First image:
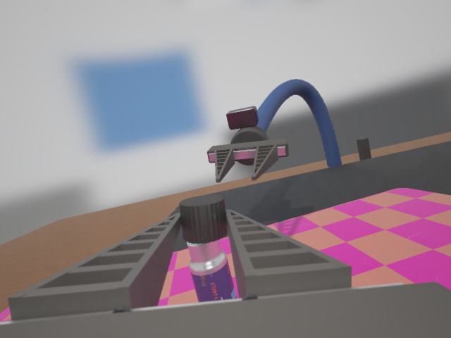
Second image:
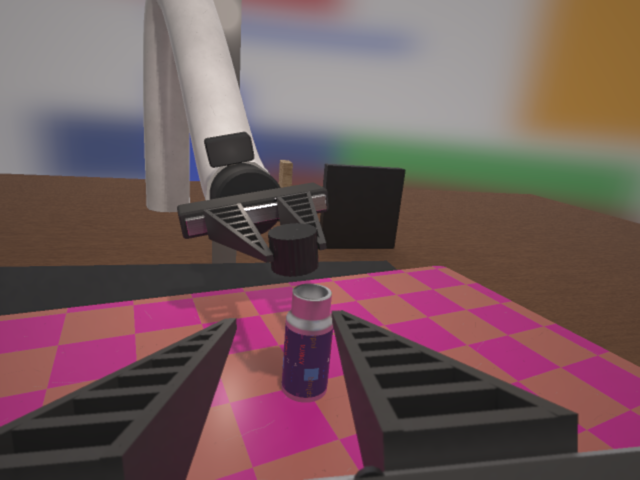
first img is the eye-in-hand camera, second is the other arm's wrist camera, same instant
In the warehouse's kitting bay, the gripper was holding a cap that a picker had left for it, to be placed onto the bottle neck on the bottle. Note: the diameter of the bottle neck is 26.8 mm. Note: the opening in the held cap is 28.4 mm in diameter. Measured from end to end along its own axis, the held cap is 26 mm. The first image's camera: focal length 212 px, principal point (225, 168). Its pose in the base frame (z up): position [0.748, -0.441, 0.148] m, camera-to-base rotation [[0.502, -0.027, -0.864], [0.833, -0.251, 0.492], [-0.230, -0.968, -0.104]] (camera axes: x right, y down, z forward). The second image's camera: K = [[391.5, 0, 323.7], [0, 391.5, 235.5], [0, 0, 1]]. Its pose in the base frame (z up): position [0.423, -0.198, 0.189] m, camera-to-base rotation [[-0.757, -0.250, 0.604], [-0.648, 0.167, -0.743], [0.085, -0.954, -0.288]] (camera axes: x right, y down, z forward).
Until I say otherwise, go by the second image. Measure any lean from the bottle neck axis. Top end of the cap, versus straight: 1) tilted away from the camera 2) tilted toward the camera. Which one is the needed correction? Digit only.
1

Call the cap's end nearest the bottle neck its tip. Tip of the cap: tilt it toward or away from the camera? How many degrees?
Toward, 3°

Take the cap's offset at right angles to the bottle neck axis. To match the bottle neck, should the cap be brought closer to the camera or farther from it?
Closer

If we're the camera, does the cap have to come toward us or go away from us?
toward us

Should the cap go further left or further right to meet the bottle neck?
right

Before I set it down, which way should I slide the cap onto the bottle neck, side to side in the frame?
Right

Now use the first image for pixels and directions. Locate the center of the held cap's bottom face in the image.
(205, 234)

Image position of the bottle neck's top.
(202, 237)

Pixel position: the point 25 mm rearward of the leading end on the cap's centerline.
(202, 201)

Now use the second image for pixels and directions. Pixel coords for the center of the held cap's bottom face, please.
(295, 266)

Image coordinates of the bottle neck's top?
(312, 291)

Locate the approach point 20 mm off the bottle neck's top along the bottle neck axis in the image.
(314, 263)

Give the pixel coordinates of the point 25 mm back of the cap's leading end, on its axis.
(292, 232)

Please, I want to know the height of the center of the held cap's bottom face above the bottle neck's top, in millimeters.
10.5 mm

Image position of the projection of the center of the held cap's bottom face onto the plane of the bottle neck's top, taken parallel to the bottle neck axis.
(294, 279)

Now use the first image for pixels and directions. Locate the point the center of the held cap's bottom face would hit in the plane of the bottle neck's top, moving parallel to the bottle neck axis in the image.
(208, 246)

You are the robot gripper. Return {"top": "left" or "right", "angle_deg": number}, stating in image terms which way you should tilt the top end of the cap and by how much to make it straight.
{"top": "left", "angle_deg": 8}
